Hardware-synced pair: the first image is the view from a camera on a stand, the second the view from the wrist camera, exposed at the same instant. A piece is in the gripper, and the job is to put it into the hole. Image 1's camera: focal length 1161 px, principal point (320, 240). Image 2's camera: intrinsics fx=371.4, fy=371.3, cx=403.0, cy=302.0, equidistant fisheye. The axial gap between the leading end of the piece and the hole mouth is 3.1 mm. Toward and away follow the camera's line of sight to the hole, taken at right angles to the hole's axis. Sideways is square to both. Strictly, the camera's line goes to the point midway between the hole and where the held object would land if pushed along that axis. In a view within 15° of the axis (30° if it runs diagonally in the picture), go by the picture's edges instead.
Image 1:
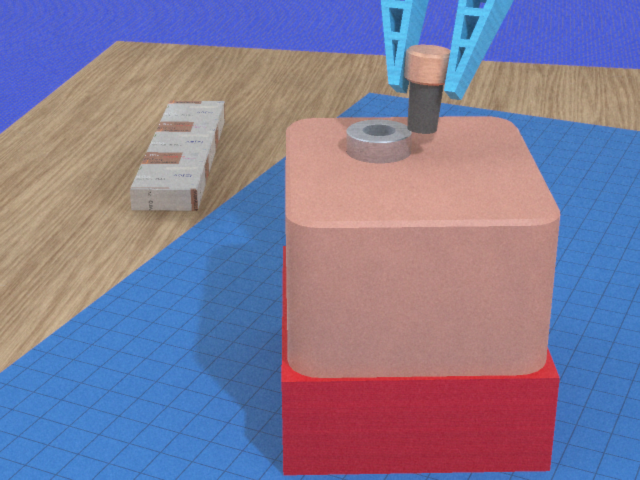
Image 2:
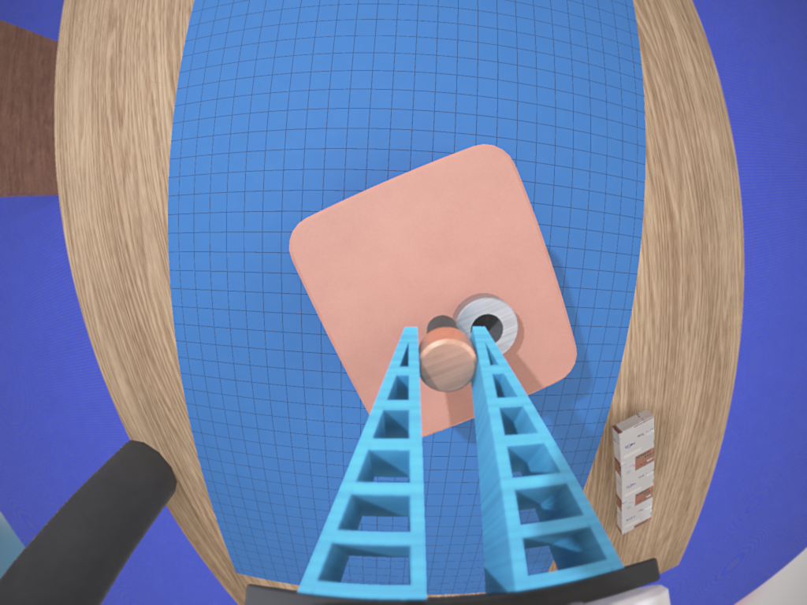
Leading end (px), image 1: (421, 129)
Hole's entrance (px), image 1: (379, 130)
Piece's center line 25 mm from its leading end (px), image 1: (428, 62)
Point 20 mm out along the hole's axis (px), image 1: (380, 78)
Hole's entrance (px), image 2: (487, 330)
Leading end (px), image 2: (442, 329)
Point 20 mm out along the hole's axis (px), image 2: (500, 348)
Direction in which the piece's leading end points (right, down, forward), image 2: [0.04, -0.29, 0.96]
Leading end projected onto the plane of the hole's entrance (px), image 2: (441, 327)
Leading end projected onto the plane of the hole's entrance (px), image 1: (421, 137)
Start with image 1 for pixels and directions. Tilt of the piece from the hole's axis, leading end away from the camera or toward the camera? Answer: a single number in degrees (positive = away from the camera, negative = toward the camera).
-3.1
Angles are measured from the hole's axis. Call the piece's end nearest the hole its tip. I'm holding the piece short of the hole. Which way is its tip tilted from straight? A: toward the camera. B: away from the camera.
A
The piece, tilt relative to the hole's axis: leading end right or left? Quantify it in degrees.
Left, 3.6°
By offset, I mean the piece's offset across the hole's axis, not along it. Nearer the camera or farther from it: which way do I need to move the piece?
Farther from it.
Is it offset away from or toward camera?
Toward
